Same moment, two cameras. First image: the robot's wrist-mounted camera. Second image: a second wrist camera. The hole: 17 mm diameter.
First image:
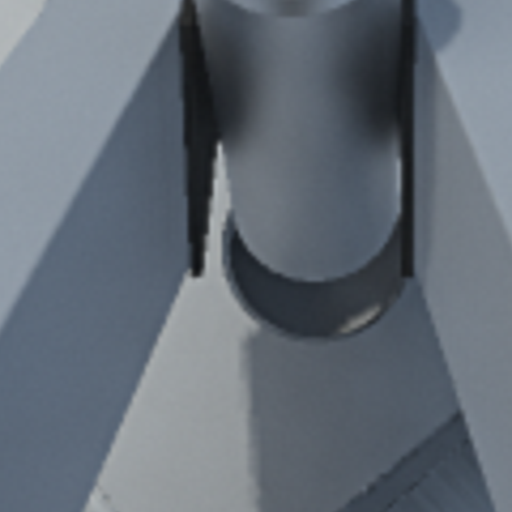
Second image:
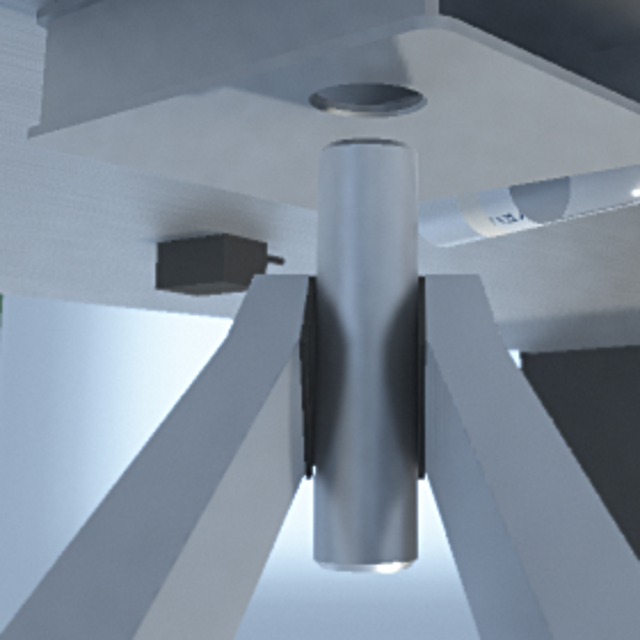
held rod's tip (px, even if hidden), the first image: [316, 203]
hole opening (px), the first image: [317, 245]
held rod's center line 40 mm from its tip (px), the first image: [302, 34]
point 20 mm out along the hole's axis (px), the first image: [311, 186]
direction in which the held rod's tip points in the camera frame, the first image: [0.00, 0.51, 0.86]
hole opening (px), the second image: [368, 101]
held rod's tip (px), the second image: [368, 147]
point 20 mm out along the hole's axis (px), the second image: [366, 228]
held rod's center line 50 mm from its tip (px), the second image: [366, 477]
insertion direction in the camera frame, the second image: [0.00, -0.97, 0.23]
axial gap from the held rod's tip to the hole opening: 6.8 mm
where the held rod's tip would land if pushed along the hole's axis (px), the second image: [368, 105]
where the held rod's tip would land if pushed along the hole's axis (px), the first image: [318, 222]
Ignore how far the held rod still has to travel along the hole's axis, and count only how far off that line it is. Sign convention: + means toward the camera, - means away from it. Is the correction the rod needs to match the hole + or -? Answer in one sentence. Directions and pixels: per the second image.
The correction is +.
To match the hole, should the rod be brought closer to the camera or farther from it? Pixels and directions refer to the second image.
Closer
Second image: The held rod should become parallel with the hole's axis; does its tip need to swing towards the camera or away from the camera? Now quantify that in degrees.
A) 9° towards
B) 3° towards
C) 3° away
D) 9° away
C
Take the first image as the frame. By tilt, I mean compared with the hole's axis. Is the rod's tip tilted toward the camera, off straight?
Yes.
